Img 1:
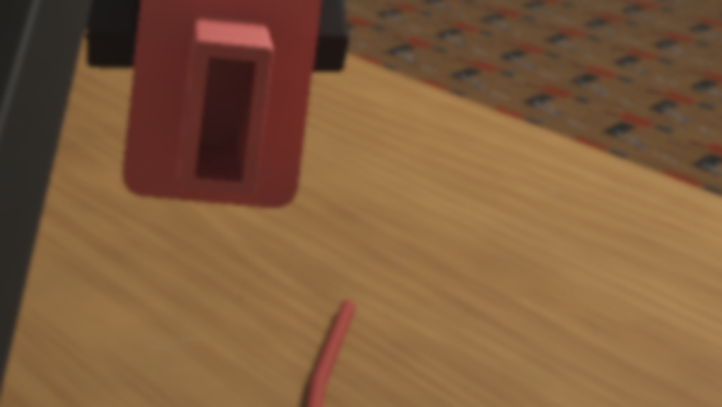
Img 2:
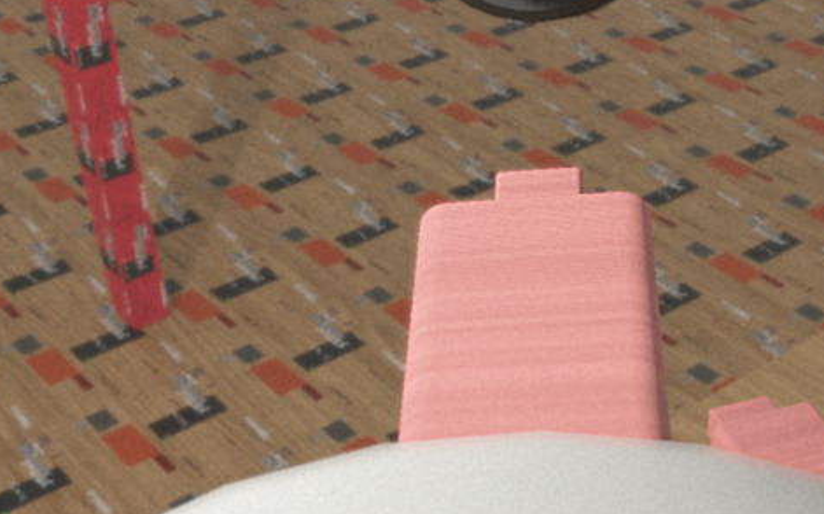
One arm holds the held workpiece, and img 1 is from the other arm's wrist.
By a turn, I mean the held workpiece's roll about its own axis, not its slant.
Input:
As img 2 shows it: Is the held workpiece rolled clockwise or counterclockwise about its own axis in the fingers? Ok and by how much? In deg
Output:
5° counterclockwise
